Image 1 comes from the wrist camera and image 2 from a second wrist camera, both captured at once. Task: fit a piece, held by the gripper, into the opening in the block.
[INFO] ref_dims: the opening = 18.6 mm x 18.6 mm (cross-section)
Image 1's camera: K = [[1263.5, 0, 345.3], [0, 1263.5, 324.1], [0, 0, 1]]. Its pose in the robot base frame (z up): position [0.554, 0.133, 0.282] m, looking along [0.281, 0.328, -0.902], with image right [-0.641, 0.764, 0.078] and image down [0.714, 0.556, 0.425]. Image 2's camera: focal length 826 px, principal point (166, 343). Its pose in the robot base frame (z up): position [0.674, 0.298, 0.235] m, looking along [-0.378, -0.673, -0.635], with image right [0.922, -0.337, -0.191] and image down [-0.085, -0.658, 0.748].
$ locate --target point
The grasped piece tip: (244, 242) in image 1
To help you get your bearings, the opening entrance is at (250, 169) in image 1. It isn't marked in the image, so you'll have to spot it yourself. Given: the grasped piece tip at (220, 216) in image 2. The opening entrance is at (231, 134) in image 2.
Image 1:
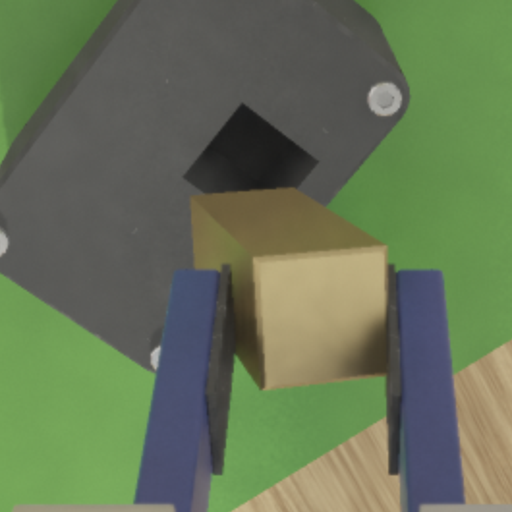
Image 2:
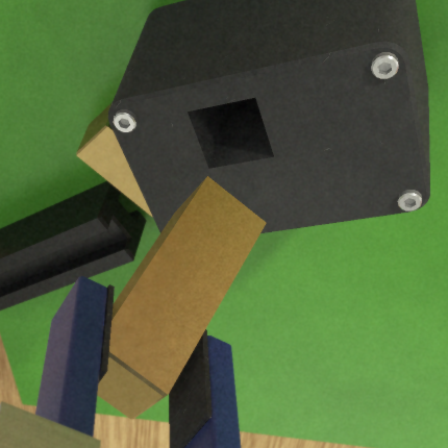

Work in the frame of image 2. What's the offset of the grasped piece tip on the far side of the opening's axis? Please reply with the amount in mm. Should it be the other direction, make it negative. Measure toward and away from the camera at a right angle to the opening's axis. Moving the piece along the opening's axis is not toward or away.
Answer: -1
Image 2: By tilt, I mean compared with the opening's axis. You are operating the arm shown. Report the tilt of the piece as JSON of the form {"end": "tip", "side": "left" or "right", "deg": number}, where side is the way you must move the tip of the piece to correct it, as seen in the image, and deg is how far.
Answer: {"end": "tip", "side": "left", "deg": 14}
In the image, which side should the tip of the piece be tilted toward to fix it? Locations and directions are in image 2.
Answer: Left
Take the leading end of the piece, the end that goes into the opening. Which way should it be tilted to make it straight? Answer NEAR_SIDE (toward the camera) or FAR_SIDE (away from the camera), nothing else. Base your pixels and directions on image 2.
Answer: FAR_SIDE
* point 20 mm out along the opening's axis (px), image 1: (252, 205)
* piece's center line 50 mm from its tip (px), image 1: (317, 312)
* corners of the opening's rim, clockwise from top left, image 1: (242, 102), (319, 161), (259, 233), (182, 177)
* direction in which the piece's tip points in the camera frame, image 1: [-0.27, -0.24, 0.93]
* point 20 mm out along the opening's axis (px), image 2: (219, 181)
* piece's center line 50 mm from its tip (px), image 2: (123, 371)
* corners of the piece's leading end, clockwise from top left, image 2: (209, 177), (264, 220), (229, 251), (178, 211)
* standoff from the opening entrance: 34 mm
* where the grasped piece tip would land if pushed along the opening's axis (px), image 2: (239, 133)
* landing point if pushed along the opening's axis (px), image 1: (243, 177)
